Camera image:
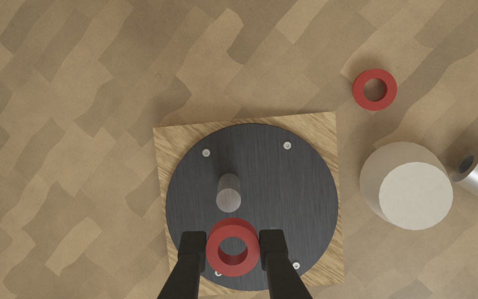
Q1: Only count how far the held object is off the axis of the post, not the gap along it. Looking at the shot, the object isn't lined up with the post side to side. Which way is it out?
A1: Right

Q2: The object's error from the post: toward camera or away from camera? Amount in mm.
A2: Away from camera, 12.3 mm.

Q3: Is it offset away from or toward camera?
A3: Away

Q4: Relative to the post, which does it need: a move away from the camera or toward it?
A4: toward
